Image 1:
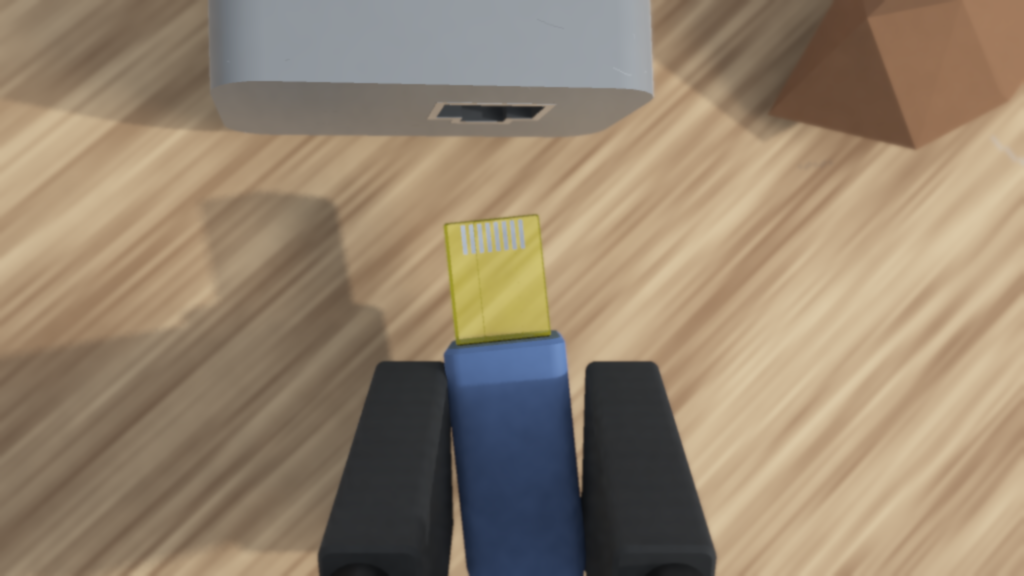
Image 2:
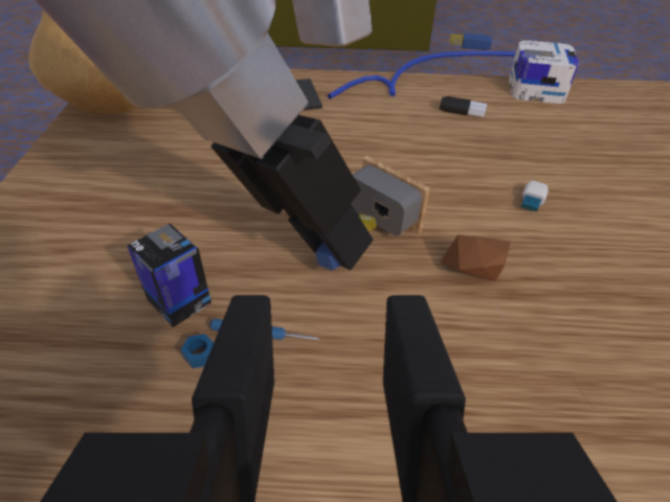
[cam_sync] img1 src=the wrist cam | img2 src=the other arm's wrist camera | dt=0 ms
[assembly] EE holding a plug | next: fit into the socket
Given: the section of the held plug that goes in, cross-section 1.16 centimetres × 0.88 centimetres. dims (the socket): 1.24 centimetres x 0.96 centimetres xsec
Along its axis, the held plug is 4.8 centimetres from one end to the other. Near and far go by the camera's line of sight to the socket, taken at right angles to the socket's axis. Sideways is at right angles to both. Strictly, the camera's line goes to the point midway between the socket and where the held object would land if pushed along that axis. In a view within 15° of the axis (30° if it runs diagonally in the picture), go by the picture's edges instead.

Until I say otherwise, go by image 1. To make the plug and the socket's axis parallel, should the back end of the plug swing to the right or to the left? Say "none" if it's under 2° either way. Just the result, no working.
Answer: left
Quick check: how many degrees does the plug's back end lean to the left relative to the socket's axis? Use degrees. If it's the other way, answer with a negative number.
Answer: -4
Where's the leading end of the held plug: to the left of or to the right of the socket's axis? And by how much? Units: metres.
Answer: 0.000 m
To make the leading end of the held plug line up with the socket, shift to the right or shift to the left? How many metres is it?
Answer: 0.000 m
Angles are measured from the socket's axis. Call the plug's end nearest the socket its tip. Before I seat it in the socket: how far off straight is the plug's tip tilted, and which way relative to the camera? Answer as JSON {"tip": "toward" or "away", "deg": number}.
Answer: {"tip": "toward", "deg": 4}
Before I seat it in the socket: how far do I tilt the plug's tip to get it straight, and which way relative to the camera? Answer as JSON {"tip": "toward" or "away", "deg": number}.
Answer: {"tip": "away", "deg": 4}
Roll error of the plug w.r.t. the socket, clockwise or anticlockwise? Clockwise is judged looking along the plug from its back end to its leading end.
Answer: anticlockwise
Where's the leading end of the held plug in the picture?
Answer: x=491, y=219
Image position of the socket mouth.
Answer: x=490, y=111
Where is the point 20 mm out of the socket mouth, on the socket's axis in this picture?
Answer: x=495, y=274
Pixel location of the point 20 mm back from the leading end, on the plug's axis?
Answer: x=508, y=378
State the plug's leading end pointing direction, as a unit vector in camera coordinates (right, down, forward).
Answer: [-0.10, -0.99, -0.04]
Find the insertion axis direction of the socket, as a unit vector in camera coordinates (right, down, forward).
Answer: [-0.03, -1.00, 0.03]
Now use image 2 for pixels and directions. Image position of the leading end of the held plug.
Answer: x=368, y=219
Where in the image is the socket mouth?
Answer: x=381, y=208
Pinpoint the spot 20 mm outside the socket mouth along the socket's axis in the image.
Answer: x=362, y=222
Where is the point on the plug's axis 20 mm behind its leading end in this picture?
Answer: x=350, y=236
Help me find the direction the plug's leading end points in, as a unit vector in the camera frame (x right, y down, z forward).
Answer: [0.62, -0.58, 0.53]
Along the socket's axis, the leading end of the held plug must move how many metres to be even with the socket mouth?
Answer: 0.013 m
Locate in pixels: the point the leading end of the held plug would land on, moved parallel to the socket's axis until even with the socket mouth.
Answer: x=381, y=210
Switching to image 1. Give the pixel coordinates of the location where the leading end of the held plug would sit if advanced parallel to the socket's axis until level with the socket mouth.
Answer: x=488, y=114
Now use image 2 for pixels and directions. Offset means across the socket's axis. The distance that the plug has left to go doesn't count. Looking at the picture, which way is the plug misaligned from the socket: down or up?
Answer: Down
